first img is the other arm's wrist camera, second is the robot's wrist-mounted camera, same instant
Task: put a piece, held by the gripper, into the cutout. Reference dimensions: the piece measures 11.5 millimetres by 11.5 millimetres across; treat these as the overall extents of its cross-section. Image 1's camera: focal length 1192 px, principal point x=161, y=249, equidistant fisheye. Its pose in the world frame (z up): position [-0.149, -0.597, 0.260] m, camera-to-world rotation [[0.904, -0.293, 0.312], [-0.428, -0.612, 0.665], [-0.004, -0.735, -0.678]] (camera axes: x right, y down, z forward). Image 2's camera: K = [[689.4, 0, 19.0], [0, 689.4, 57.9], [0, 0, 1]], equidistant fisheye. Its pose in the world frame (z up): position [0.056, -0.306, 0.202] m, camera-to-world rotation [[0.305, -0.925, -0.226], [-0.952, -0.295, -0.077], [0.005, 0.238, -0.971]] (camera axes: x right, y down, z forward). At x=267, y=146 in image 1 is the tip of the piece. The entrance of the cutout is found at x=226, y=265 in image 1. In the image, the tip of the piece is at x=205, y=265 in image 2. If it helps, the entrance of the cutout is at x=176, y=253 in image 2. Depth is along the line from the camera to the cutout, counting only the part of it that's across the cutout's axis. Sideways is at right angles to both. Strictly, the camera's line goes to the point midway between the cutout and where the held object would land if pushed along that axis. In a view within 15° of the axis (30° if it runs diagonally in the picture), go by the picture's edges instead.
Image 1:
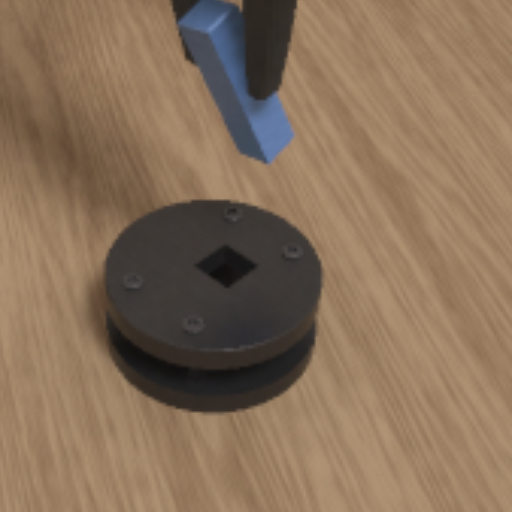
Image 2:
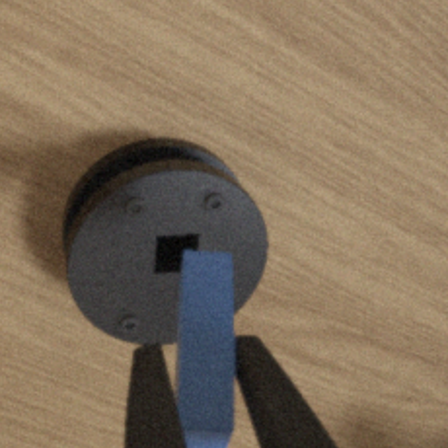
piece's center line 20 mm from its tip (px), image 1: x=243, y=93
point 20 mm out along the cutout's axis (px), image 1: x=228, y=212
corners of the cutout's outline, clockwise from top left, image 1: x=193, y=265, x=225, y=243, x=258, y=265, x=227, y=288
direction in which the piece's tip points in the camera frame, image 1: [0.37, 0.63, 0.68]
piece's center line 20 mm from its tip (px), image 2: x=204, y=331
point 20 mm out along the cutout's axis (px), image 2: x=191, y=289
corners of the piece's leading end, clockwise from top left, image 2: x=186, y=250, x=228, y=252, x=222, y=279, x=182, y=277
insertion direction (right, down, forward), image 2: [0.00, -0.24, 0.97]
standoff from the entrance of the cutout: 0.0338 m
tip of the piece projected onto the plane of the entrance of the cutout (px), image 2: x=176, y=206
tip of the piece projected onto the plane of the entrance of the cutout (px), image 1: x=261, y=237
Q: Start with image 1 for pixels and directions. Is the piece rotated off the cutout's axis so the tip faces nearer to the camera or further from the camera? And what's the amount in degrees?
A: 7° further
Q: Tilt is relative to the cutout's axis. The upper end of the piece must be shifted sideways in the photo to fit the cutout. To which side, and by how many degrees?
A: Right, 21°
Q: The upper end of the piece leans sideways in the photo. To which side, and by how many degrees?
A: Left, 21°
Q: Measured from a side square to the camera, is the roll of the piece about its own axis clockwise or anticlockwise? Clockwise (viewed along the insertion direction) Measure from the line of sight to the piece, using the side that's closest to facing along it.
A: anticlockwise
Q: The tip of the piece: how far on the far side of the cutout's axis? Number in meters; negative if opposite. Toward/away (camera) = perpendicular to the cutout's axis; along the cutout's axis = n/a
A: 0.0130
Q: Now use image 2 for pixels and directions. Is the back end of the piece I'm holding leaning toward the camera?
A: No.
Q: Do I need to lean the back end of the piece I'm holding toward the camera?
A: Yes.
